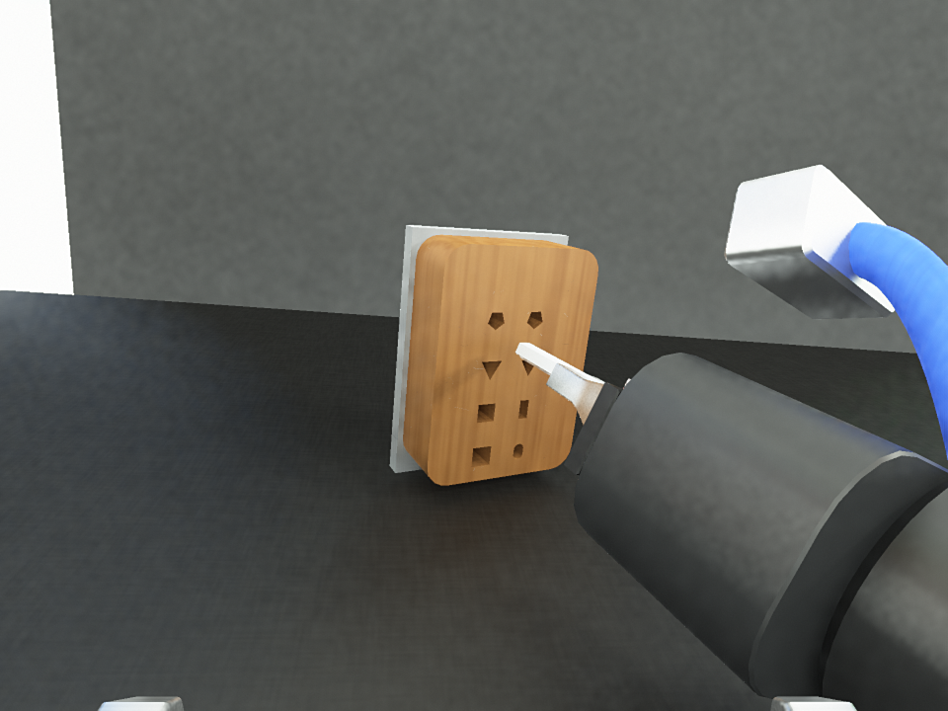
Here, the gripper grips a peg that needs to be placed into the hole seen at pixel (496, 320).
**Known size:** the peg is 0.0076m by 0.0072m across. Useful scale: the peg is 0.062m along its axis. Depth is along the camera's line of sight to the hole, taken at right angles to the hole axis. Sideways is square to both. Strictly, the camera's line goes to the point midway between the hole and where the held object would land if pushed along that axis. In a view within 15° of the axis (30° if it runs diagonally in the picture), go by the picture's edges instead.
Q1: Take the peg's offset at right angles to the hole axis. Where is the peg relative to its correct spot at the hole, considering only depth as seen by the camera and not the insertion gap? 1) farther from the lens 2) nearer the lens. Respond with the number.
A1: 1
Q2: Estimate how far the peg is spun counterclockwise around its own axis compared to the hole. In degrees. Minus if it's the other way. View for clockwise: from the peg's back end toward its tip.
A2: -3
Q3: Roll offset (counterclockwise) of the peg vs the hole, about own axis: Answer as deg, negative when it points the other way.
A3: -3
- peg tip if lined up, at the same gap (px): (510, 327)
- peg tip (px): (523, 349)
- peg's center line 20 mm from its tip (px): (547, 363)
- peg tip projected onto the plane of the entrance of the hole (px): (509, 342)
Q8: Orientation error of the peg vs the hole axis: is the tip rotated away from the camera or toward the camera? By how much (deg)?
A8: away, 2°
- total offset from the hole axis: 13.2 mm
